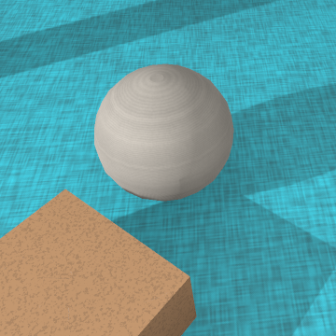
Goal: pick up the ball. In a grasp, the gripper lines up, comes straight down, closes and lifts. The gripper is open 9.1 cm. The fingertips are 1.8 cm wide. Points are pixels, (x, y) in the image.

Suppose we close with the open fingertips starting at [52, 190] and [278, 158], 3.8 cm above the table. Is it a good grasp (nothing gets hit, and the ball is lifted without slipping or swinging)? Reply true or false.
false
